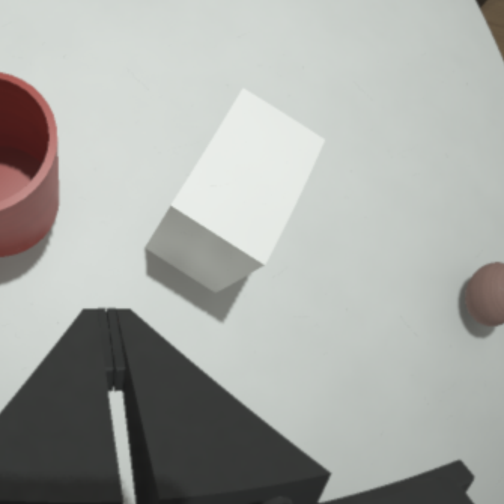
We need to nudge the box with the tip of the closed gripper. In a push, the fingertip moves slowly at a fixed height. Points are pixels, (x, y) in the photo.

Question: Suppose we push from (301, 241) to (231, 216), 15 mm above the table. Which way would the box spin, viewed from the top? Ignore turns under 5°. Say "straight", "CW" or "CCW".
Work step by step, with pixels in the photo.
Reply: In the photo, it goes mostly left.
The center of mass is at (230, 198). Projected to the push's height, it's at (218, 211).
The push's line passes through the center of mass.
Pushing left, through the center of mass, slides it with almost no turn.
Answer: straight
